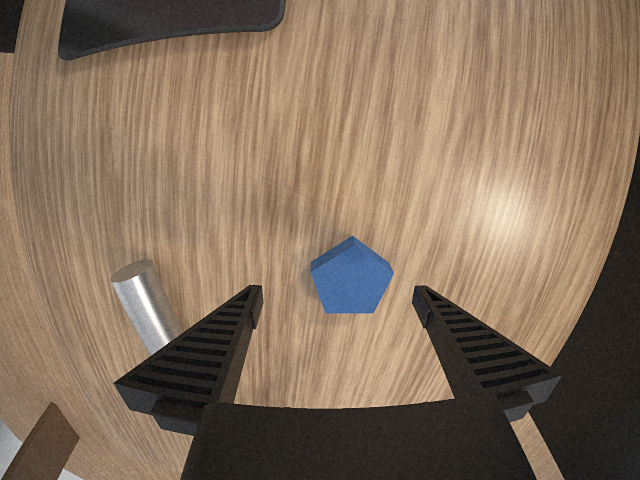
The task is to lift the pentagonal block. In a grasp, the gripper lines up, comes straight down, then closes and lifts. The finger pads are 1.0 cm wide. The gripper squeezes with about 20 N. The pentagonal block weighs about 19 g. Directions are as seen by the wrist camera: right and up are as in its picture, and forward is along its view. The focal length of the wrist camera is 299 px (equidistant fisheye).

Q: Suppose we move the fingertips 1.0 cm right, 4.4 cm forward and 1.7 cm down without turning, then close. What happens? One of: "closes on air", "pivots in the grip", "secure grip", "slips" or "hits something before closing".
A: secure grip
